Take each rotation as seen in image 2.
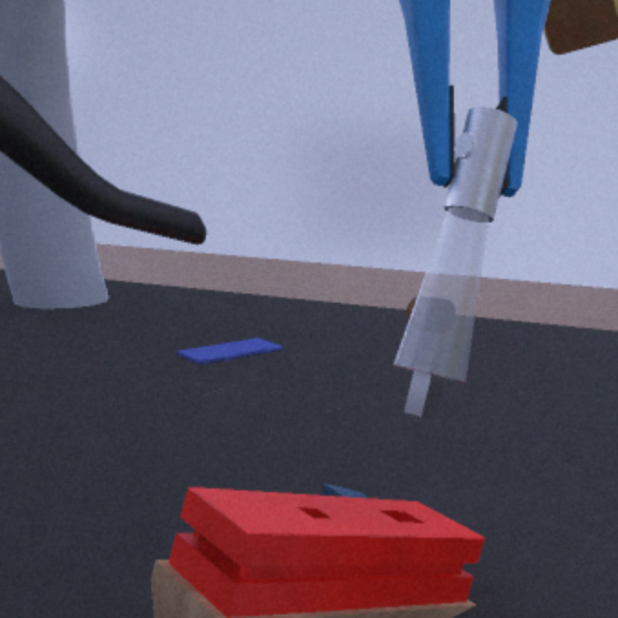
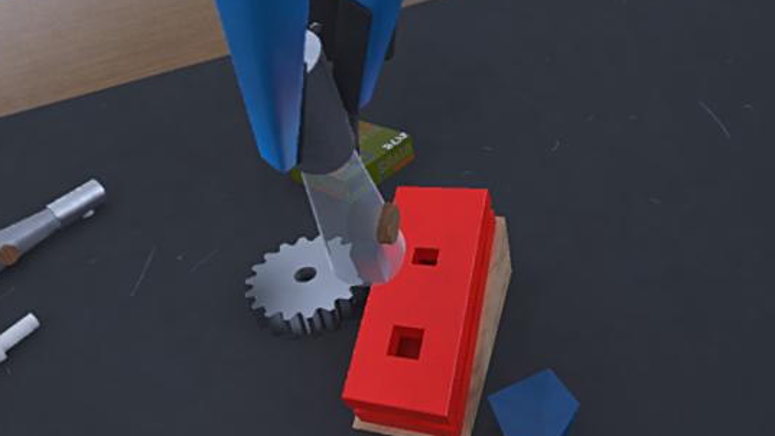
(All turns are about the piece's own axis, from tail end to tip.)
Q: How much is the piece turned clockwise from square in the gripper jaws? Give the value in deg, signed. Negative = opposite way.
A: -27
